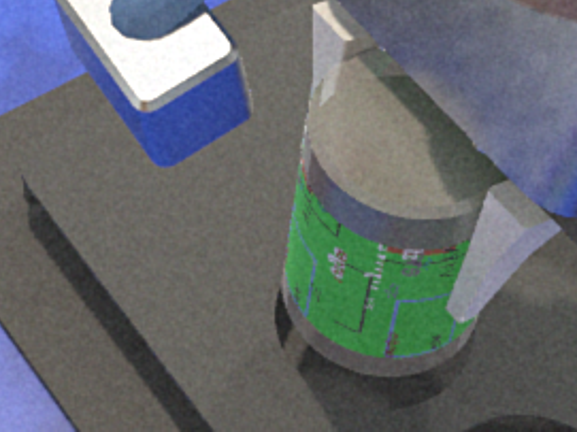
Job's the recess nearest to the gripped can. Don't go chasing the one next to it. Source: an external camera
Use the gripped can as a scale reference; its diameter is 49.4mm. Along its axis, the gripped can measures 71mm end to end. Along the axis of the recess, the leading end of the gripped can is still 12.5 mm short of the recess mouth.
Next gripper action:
It's lined up and straight, so guide it straight in.
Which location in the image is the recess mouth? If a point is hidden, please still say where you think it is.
(374, 320)
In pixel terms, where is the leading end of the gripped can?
(379, 293)
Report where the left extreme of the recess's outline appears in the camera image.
(276, 296)
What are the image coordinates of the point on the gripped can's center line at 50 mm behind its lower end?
(404, 176)
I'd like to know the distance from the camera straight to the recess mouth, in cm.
60.8 cm
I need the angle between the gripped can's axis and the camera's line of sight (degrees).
33°
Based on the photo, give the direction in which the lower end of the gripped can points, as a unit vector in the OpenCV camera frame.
[-0.06, 0.70, 0.71]
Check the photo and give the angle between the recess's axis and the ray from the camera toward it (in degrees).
33°
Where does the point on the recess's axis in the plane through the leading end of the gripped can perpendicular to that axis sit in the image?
(380, 293)
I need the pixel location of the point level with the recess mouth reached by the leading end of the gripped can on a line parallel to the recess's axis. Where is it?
(374, 320)
